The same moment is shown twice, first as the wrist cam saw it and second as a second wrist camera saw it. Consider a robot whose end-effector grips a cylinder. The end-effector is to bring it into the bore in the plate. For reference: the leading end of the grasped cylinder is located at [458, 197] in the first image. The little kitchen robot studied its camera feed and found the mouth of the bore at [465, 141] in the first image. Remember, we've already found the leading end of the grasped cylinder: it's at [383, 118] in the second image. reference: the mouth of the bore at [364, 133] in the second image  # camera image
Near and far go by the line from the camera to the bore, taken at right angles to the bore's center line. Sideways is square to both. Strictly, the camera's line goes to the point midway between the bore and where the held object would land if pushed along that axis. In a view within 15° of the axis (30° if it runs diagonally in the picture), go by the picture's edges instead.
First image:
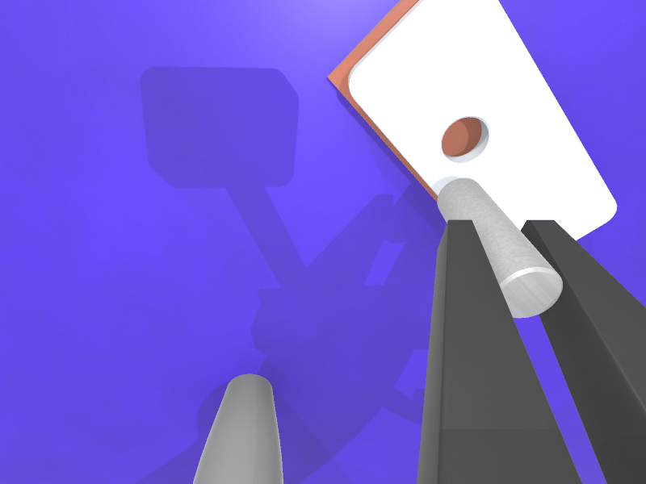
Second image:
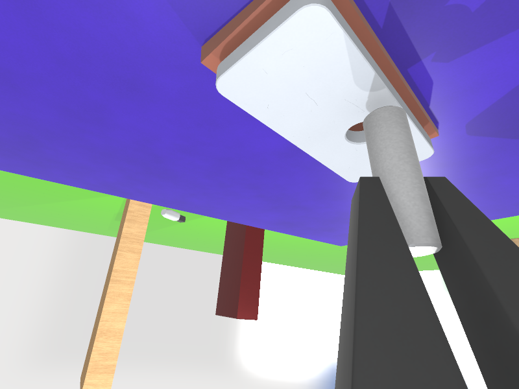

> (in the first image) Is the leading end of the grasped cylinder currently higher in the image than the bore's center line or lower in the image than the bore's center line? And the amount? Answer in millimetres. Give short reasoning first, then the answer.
Tip at [458, 197], bore at [465, 141]
Gap along the axis ≈ 6.9 mm
Pushed straight in, it lands at [453, 189]
Its miss has a component of 49.5 px down in the image
Scale that way ≈ 2.57 px/mm
Offset = 49.5 / 2.57 = 19.3 mm
Answer: 19.3 mm lower
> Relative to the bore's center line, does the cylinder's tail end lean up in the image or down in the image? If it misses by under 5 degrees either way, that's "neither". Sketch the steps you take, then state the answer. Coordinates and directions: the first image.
Tip at [458, 197]
50 mm back along its center line: [518, 281]
If it were straight, that would be at [518, 281]
The difference has a component of 0.0 px down in the image
At about 3.19 px/mm, that's 0.0 / 3.19 = 0.0 mm
Its tail end leans asin(0.0 / 50) = 0° that way
Answer: neither
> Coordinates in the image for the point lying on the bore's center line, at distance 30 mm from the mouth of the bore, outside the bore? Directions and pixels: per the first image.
[499, 172]
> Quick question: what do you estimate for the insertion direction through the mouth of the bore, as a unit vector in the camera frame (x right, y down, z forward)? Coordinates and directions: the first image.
[0.00, -0.54, 0.84]
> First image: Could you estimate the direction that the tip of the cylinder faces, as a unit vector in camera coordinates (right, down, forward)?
[0.00, -0.54, 0.84]
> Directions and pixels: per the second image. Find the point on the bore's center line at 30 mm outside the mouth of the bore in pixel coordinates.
[374, 189]
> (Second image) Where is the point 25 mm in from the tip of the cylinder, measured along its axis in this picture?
[395, 171]
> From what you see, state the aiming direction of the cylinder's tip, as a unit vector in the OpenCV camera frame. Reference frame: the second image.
[0.00, -0.90, 0.43]
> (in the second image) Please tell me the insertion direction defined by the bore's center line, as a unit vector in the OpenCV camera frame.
[0.00, -0.90, 0.43]
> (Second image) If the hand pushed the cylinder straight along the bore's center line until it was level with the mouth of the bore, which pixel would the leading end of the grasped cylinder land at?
[380, 105]
